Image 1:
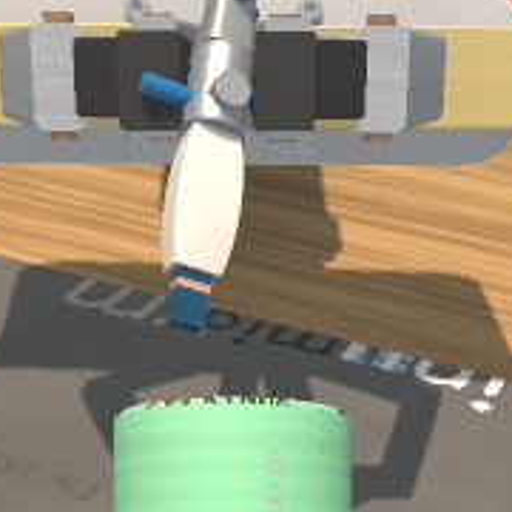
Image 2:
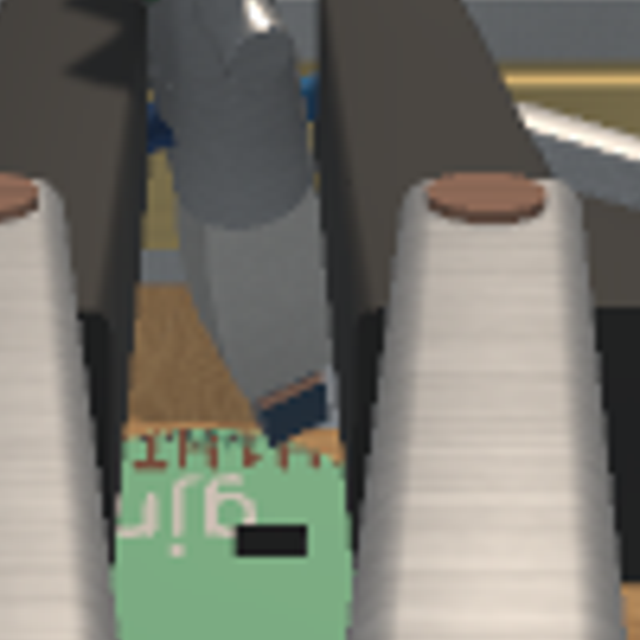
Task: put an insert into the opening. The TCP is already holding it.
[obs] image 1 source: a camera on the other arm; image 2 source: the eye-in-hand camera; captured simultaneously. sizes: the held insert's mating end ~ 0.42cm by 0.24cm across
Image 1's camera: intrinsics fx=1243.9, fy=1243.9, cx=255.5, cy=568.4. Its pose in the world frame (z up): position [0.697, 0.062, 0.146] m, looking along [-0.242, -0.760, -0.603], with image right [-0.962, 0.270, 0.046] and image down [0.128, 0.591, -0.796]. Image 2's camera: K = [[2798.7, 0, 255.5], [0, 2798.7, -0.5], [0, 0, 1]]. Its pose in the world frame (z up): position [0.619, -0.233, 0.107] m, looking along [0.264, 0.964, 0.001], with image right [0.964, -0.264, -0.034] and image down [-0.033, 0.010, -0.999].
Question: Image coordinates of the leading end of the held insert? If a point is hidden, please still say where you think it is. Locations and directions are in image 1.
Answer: [185, 326]

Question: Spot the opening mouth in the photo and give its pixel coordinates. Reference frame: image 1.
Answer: [196, 410]

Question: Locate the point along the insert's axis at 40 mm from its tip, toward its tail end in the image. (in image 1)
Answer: [228, 21]

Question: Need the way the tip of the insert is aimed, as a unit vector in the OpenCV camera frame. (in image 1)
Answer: [-0.12, 0.97, -0.19]

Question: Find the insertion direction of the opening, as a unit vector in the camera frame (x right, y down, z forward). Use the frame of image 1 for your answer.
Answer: [0.00, 1.00, -0.03]

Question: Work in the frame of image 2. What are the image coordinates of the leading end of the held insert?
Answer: [292, 420]

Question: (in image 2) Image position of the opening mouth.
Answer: [270, 540]

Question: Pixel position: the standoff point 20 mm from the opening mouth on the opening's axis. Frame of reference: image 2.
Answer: [273, 315]

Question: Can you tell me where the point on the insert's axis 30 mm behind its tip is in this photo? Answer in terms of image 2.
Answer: [231, 109]

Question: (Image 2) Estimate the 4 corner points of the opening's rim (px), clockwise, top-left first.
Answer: [234, 523], [305, 523], [306, 557], [234, 557]

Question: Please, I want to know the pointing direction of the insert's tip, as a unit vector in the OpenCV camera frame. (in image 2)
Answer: [0.12, 0.67, 0.74]

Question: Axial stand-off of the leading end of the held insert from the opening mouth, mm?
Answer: 9.6 mm

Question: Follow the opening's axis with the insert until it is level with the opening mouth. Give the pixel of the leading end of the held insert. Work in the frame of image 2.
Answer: [290, 524]

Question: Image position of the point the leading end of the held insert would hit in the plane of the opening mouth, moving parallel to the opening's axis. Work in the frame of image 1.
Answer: [185, 408]

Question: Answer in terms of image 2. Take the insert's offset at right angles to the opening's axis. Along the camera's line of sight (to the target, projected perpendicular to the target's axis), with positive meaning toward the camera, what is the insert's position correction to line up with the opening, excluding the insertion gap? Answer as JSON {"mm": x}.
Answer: {"mm": 1.3}

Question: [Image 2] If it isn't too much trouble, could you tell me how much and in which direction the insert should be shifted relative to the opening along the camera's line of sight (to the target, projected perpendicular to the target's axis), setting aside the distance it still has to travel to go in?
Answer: 1.3 mm toward the camera

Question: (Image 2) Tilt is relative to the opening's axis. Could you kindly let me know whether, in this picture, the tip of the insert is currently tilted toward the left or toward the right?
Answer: The tip is tilted toward the right.

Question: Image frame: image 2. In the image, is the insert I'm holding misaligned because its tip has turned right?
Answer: Yes

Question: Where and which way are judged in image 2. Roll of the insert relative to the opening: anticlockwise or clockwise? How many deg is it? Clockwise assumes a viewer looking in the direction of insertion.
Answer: Hard to tell from this view: somewhere between 6 degrees anticlockwise and 35 degrees anticlockwise. A closer look or another angle would help.

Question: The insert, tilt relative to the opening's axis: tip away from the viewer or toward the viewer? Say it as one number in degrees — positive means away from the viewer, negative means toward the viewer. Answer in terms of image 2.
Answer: 9

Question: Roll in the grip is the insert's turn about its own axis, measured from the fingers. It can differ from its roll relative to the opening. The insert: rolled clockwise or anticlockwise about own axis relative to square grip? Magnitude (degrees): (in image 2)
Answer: Hard to tell from this view: somewhere between 8 degrees anticlockwise and 38 degrees anticlockwise. A closer look or another angle would help.

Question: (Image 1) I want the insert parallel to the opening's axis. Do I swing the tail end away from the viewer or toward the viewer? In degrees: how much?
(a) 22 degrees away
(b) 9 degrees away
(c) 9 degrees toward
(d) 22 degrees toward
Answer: c
